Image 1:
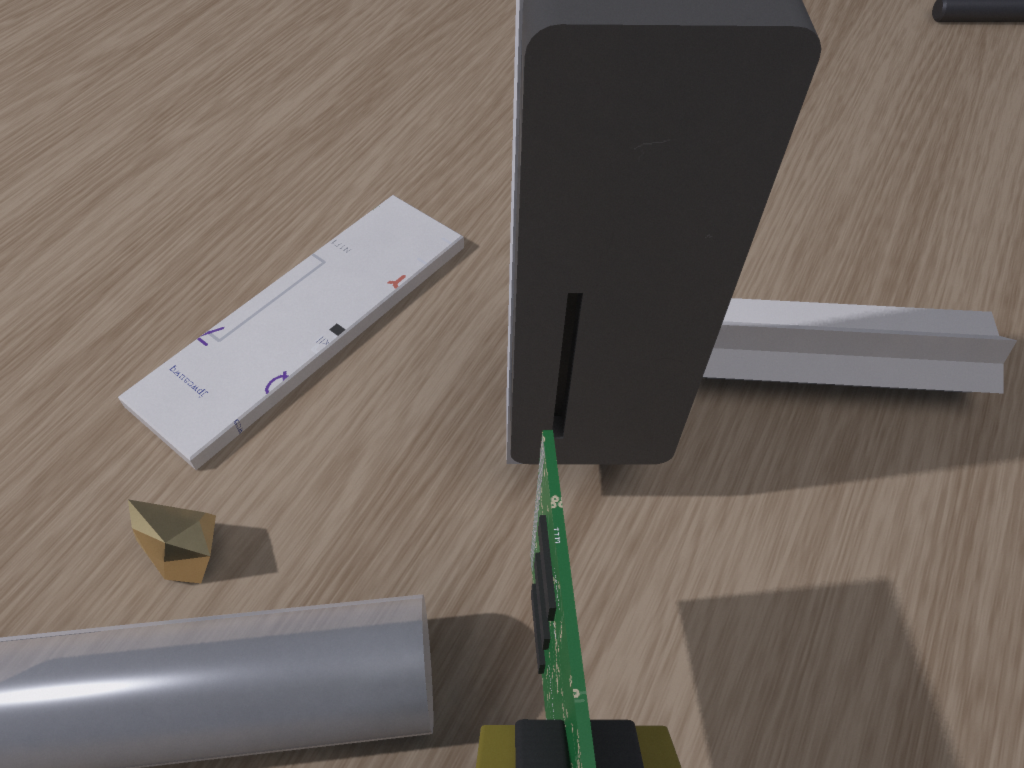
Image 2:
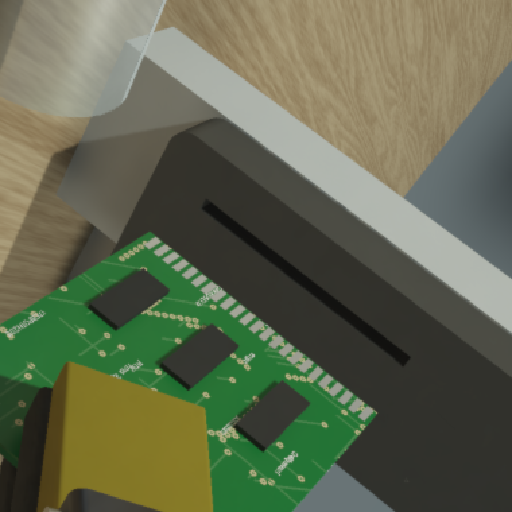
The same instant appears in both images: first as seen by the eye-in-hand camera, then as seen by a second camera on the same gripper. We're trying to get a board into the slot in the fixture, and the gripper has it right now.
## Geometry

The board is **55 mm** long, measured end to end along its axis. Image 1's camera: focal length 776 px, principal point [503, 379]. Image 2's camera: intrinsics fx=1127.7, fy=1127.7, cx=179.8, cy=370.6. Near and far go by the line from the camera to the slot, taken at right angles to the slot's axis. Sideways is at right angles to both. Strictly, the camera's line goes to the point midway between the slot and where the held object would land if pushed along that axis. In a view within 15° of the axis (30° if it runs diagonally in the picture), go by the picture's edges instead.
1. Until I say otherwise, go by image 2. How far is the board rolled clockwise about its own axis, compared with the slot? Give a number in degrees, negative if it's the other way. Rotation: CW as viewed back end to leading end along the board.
0

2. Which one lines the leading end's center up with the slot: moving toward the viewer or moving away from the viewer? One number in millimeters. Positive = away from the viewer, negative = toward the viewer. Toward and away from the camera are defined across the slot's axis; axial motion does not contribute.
6.6

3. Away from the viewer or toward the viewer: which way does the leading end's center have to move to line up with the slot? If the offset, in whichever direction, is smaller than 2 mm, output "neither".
away

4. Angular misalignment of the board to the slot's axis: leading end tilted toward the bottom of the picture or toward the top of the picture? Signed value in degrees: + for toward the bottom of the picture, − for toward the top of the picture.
-1

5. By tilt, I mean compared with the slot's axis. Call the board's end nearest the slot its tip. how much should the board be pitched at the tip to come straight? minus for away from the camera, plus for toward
-4°
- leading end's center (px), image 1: [539, 501]
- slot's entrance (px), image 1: [565, 374]
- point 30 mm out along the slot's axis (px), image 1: [573, 509]
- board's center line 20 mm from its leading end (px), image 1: [552, 613]
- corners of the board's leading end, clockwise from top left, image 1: [542, 431], [552, 430], [538, 554], [530, 554]
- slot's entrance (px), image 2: [302, 281]
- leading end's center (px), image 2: [259, 323]
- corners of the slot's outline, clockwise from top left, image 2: [205, 198], [411, 357], [403, 367], [199, 209]
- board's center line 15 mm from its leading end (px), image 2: [212, 362]
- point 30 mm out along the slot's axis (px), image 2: [228, 340]
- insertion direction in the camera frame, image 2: [0.49, -0.39, 0.78]
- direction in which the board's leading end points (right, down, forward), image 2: [0.52, -0.43, 0.74]
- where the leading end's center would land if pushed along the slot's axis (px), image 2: [330, 265]
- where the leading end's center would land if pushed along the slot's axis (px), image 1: [535, 366]
